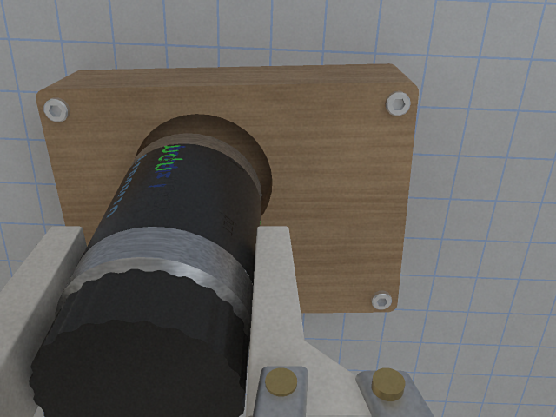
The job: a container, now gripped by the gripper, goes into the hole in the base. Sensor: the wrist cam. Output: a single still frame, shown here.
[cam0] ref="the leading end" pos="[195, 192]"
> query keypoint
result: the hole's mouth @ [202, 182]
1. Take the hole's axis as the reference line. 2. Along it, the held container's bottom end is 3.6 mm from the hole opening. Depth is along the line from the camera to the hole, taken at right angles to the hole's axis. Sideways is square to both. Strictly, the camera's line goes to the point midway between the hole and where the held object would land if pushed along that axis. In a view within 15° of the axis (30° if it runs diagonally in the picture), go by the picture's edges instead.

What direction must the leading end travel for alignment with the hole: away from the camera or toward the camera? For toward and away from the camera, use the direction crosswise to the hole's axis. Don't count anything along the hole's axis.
toward
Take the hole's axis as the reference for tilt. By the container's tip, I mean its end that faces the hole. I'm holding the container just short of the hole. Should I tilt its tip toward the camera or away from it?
Away from the camera.
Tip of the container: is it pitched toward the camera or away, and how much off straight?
Toward, 5°
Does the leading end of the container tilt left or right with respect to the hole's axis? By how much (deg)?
left, 3°
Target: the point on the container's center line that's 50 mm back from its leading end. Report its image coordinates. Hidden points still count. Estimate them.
[160, 318]
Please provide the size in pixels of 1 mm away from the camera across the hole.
3.1
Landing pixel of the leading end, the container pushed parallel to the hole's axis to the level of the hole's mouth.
[197, 187]
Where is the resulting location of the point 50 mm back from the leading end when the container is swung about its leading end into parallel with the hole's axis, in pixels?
[154, 297]
